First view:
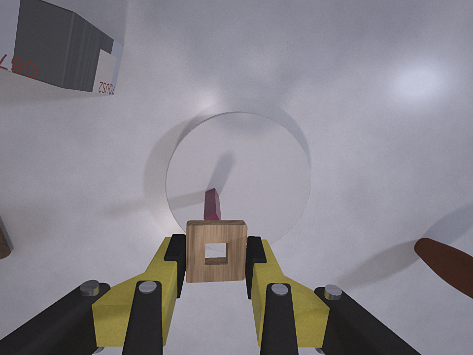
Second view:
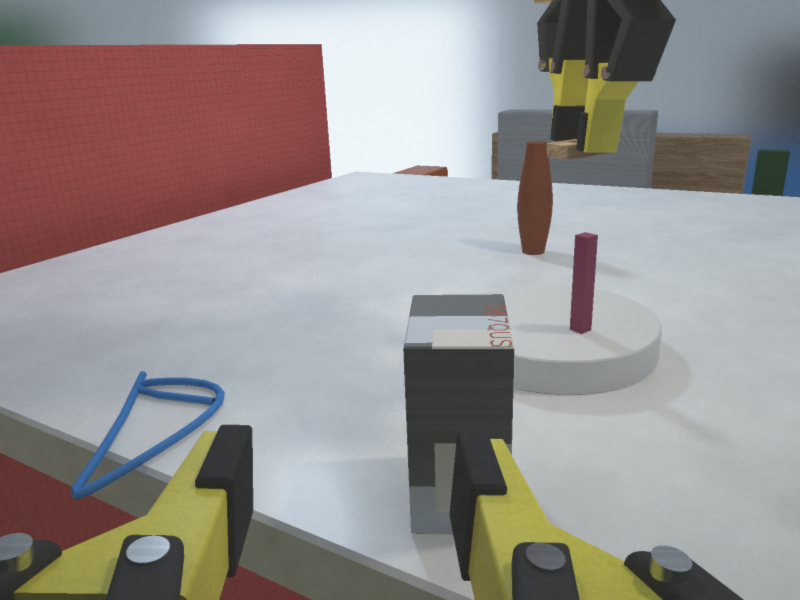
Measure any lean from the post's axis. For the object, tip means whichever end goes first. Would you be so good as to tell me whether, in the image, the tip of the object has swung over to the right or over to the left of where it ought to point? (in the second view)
It has swung 6° over to the right.

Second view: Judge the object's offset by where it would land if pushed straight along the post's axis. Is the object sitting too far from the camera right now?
No

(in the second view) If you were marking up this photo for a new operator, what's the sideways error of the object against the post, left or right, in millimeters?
Left, 4.8 mm

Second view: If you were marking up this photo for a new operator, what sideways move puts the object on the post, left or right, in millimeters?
Right, 4.8 mm

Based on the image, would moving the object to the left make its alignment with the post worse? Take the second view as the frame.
Yes
